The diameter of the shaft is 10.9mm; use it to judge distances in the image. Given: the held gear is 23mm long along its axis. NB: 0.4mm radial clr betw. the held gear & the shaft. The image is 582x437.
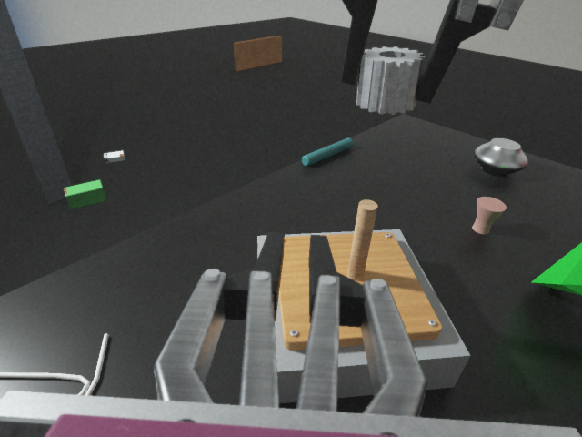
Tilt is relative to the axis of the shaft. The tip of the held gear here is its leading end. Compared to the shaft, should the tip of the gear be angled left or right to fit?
Left.

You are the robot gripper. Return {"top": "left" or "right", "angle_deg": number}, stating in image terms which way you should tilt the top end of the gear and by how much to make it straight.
{"top": "right", "angle_deg": 2}
